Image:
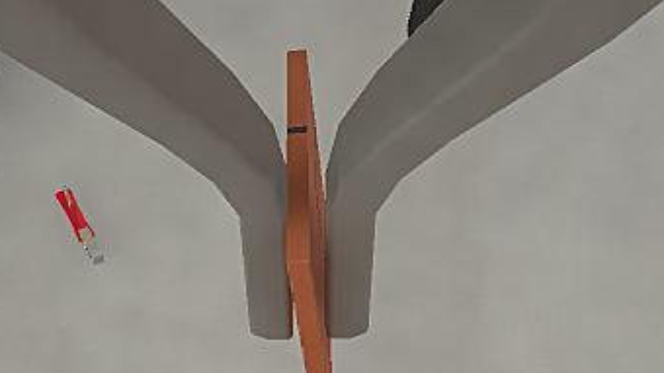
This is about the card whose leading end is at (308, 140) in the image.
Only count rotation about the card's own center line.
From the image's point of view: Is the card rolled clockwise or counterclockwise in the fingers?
Counterclockwise
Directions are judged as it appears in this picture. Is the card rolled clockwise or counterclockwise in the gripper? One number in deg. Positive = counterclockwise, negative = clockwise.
6
